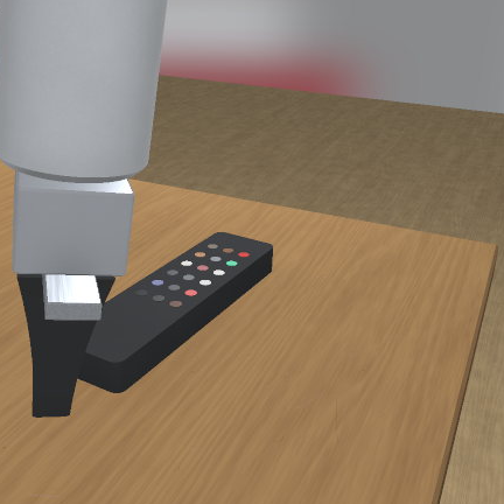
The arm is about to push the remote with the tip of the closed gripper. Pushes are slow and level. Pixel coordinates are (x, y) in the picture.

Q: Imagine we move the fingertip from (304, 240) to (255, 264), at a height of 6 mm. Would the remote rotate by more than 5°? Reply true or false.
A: false
